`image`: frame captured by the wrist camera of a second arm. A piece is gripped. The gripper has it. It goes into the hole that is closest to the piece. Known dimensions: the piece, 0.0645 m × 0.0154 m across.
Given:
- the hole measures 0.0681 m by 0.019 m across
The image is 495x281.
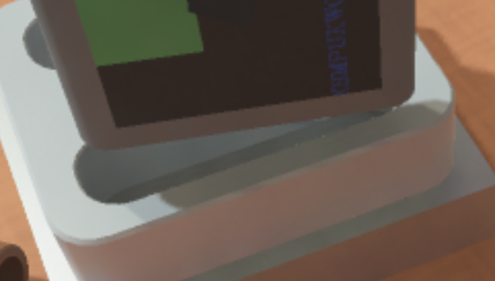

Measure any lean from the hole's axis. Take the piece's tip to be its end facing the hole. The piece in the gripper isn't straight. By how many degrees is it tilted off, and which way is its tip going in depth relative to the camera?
2°, tip toward the camera

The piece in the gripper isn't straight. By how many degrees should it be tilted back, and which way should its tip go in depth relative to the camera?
2°, tip away from the camera

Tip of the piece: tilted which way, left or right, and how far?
2° to the left

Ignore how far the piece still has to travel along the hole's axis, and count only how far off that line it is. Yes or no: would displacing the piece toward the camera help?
No

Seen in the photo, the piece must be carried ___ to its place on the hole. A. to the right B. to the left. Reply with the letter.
B

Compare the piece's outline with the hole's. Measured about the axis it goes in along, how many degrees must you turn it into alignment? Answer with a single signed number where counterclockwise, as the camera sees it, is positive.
+12 degrees

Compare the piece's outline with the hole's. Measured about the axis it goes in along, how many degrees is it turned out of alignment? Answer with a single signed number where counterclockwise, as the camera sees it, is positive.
-12 degrees

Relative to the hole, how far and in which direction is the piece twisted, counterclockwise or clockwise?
It's twisted 12° clockwise.
